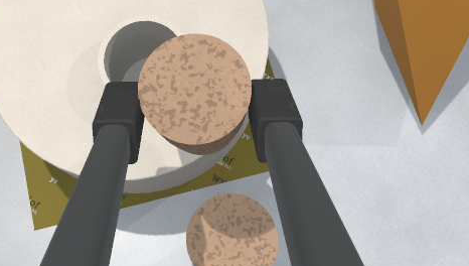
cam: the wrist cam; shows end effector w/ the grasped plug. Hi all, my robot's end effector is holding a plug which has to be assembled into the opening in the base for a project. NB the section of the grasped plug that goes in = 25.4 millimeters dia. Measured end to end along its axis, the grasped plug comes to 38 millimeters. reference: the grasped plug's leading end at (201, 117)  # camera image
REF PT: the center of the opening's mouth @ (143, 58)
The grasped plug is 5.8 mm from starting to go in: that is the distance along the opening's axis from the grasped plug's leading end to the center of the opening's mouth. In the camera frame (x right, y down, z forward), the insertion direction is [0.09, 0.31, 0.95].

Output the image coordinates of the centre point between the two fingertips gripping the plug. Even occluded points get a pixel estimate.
(195, 99)
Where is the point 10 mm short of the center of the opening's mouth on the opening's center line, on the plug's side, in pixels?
(140, 48)
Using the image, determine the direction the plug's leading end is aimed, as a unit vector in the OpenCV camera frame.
[0.12, 0.29, 0.95]
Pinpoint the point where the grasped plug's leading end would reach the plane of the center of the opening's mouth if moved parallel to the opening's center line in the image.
(202, 121)
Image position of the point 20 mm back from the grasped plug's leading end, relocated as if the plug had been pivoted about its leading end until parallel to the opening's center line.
(200, 101)
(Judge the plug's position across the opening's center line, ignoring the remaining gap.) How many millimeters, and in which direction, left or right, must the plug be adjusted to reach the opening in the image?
13 mm, left
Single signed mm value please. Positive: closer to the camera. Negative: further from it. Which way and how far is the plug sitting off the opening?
24
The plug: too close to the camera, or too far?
Too close
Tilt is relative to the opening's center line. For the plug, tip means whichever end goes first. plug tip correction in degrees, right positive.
-2
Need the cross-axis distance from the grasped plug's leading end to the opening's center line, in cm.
2.7
